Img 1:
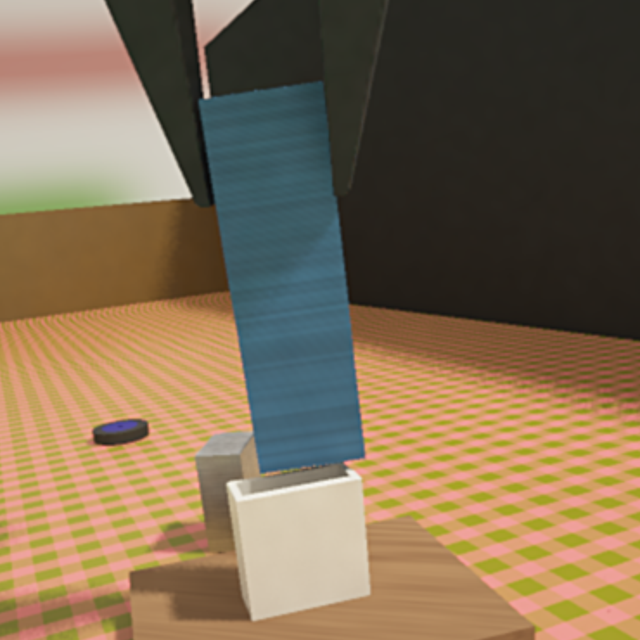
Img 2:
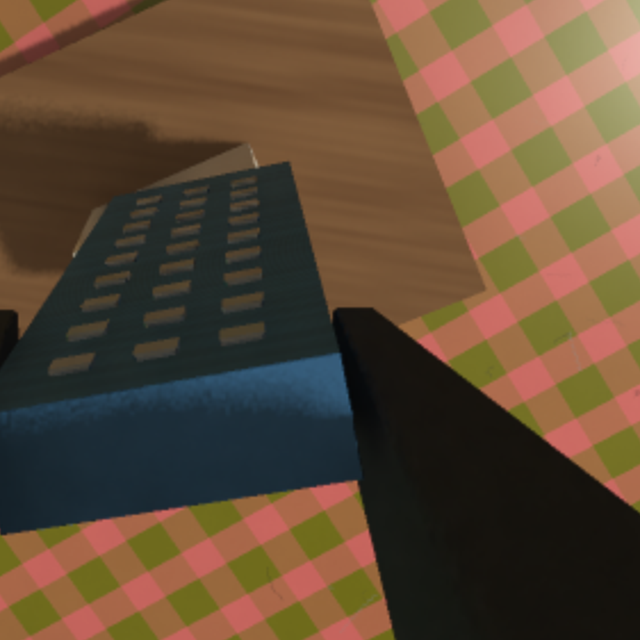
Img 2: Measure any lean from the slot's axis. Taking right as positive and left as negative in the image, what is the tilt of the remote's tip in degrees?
2°

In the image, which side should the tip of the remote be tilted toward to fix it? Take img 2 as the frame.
Left

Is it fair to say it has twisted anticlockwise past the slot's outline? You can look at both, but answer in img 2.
No

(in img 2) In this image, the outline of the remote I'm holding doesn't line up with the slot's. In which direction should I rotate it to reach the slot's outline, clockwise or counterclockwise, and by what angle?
Counterclockwise, 12°.

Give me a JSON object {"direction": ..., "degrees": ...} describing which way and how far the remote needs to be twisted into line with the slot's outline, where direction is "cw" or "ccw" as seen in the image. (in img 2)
{"direction": "ccw", "degrees": 12}

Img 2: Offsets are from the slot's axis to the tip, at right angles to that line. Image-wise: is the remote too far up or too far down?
Too far up

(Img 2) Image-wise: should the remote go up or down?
Down

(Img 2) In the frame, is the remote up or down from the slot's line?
It's up from the line in the frame.

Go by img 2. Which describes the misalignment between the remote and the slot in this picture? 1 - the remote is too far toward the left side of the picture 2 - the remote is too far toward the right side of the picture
2

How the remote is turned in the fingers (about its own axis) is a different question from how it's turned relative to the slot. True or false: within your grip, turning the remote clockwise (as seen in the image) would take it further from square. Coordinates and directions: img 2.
False
